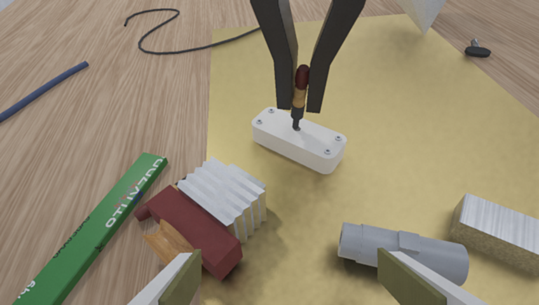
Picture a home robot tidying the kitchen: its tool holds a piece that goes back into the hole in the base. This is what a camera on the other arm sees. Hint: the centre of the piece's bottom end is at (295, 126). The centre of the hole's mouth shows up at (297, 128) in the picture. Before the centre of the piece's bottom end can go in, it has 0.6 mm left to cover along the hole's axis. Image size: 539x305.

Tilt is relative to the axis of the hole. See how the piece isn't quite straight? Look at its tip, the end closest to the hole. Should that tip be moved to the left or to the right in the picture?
Right

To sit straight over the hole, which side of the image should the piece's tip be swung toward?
Right

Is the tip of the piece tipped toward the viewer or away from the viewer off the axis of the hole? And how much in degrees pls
Away, 12°

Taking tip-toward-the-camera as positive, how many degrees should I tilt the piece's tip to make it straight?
12 degrees
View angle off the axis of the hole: 49°
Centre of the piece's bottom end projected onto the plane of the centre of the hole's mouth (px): (295, 127)
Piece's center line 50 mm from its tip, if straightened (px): (298, 57)
